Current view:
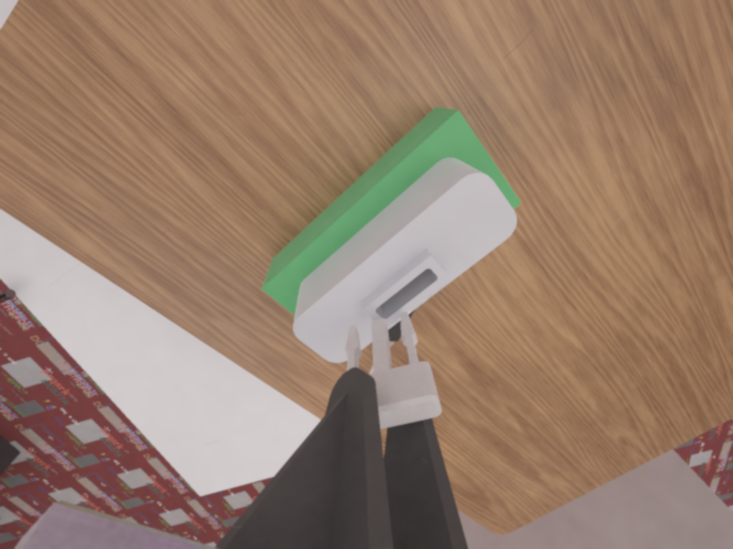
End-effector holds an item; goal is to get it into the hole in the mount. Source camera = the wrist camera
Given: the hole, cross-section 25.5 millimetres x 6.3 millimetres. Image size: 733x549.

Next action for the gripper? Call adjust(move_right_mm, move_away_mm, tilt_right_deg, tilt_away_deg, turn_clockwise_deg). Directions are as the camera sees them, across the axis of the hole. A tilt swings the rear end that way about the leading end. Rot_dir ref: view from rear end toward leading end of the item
adjust(12.1, -7.2, 4, 2, -25)

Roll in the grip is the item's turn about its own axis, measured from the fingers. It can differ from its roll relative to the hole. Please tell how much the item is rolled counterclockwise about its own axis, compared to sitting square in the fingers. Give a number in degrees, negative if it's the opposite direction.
-31.6

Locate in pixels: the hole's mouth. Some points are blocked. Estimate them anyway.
(406, 294)

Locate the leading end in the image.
(379, 324)

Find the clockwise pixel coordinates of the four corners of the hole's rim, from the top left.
(373, 310), (428, 266), (439, 278), (384, 320)

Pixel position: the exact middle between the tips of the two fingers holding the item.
(381, 392)

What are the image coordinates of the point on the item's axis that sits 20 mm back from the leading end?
(382, 361)

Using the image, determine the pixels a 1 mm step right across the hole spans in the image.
2.8

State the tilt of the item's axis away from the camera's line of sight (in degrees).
34.8

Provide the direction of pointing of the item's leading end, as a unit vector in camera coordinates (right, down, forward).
[-0.02, -0.45, 0.89]

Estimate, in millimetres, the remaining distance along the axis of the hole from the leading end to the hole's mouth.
3.3 mm

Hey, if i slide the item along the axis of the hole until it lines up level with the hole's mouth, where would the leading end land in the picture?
(378, 318)

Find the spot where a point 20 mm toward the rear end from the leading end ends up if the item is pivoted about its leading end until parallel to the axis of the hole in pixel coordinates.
(386, 361)
